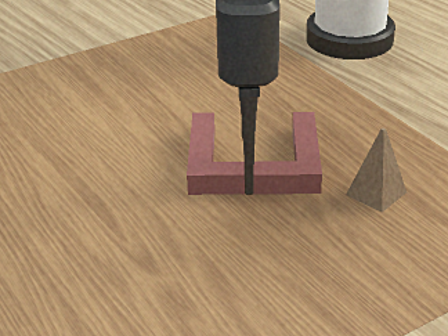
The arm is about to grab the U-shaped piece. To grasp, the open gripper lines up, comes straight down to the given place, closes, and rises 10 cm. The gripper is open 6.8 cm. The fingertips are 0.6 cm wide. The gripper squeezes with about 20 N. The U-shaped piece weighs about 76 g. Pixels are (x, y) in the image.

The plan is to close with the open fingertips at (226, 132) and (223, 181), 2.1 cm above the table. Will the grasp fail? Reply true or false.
true
